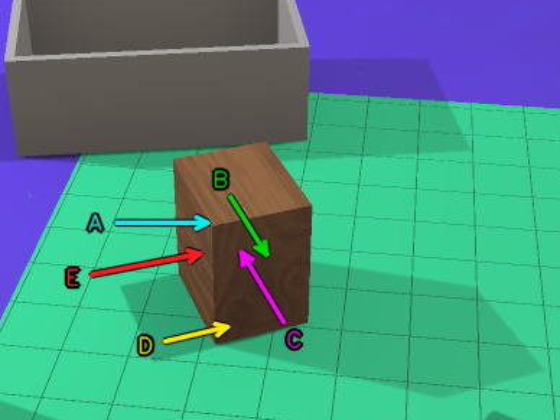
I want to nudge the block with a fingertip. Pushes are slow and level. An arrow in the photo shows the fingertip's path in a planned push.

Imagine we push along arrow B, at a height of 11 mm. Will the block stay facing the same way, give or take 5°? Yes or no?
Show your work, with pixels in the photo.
The push goes from [230, 196] to [266, 254].
In the photo, it goes mostly down.
The center of mass is at [241, 241]. Projected to the push's height, it's at [241, 272].
The push's line passes right of the center of mass.
Pushing down, right of the center of mass, turns it clockwise.
Answer: No
